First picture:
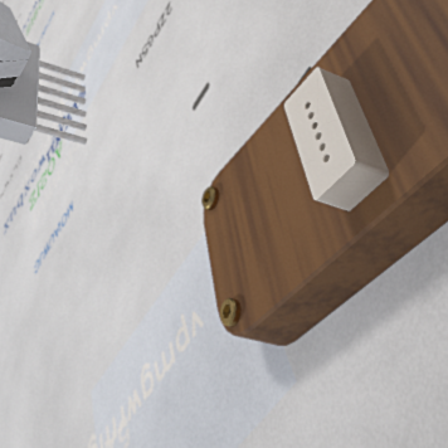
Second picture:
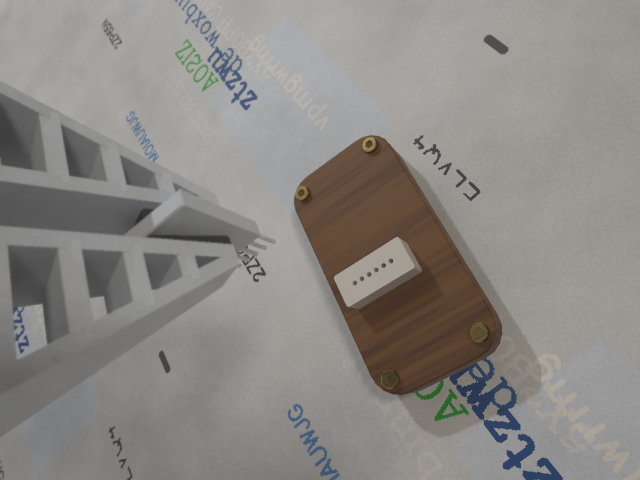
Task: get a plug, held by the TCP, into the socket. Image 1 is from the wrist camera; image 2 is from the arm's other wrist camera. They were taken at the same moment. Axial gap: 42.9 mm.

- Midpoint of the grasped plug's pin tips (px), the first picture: (84, 108)
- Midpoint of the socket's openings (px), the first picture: (316, 130)
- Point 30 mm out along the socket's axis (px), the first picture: (166, 74)
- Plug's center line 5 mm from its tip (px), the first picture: (51, 98)
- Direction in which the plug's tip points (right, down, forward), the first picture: [0.89, 0.29, 0.36]
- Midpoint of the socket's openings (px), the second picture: (372, 272)
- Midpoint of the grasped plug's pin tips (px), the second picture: (252, 257)
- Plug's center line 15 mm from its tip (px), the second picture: (204, 241)
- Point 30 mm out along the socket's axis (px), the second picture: (323, 251)
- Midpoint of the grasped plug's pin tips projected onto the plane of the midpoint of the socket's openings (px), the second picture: (338, 284)
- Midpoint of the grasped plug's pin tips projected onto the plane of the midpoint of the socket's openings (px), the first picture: (324, 189)
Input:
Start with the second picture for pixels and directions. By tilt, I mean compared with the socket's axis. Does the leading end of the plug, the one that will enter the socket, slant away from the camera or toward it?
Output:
toward
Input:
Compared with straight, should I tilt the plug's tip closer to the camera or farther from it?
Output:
Farther from the camera.
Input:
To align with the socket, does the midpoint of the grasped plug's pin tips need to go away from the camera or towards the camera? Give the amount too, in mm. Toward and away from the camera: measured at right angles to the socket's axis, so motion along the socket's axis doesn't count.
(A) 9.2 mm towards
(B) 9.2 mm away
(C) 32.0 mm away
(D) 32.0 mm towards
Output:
A
